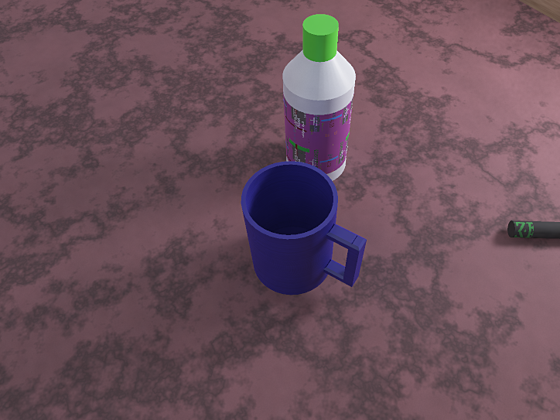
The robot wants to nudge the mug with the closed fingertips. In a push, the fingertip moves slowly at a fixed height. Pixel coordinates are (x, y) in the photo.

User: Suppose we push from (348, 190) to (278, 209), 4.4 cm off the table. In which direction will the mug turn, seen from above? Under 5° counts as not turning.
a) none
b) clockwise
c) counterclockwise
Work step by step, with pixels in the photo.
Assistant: In the photo, it goes mostly left.
The center of mass is at (297, 238).
The push's line passes above the center of mass.
Pushing left, above the center of mass, turns it counterclockwise.
Answer: c
